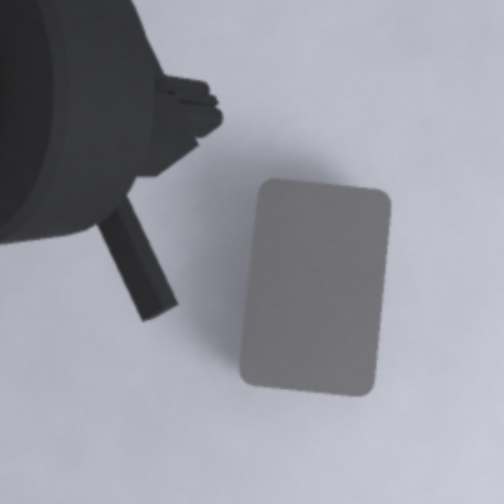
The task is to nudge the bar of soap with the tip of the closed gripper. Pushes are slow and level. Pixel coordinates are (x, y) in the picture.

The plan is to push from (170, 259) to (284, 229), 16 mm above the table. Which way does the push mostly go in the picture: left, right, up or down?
right

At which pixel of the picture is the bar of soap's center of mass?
(314, 288)

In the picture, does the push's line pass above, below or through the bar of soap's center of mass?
Above it

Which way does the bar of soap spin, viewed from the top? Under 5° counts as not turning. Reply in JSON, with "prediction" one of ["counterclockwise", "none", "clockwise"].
{"prediction": "clockwise"}
